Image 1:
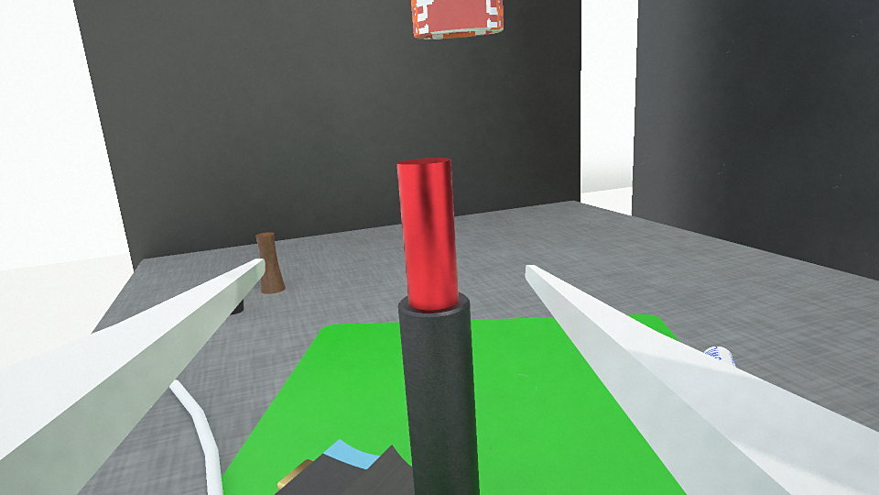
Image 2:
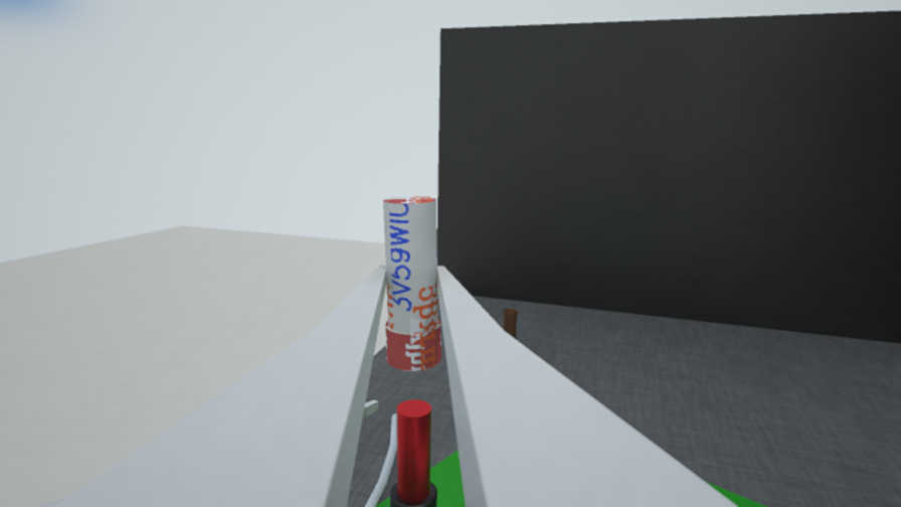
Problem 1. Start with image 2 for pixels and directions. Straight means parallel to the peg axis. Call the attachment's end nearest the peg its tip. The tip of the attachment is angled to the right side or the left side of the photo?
It is angled to the right side.

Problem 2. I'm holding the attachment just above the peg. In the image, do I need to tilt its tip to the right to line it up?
No

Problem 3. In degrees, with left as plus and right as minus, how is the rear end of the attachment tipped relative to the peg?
+2°

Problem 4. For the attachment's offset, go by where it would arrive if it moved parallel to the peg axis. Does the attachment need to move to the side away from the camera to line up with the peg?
Yes
